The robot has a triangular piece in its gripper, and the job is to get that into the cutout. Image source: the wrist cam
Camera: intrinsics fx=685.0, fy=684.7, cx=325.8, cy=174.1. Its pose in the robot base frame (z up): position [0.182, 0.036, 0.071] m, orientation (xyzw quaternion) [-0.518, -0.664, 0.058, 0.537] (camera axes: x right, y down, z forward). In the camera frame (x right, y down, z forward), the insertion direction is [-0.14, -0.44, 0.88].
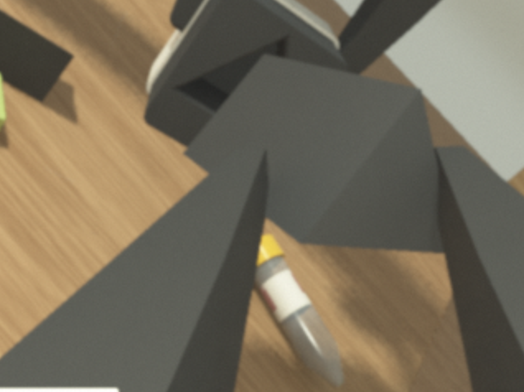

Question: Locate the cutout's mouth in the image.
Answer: (246, 94)
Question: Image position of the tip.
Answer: (250, 126)
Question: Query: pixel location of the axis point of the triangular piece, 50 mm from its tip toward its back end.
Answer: (321, 161)
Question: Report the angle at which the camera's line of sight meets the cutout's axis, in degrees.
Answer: 20°
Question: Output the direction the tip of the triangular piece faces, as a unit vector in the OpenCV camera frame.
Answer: [-0.45, -0.23, 0.86]
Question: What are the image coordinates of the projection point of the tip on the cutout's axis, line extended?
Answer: (250, 125)
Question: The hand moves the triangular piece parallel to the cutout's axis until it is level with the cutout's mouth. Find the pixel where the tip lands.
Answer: (246, 94)
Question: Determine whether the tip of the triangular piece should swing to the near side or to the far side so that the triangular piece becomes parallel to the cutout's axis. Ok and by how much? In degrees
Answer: near side, 10°
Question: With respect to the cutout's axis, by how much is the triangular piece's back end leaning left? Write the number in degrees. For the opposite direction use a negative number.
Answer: -19
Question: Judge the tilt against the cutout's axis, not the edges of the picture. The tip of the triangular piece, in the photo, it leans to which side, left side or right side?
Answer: left
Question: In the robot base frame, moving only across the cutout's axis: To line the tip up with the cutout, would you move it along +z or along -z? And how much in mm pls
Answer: +z, 0.3 mm
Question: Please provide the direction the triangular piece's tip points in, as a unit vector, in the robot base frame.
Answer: [-0.86, -0.03, -0.51]
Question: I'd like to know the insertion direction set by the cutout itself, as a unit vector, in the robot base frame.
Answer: [-0.98, 0.11, -0.18]
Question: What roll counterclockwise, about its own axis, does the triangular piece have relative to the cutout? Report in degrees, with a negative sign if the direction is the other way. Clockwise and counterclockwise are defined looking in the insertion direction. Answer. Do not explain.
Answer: 20
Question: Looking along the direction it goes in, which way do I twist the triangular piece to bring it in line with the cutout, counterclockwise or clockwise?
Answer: Twist it 20° clockwise.
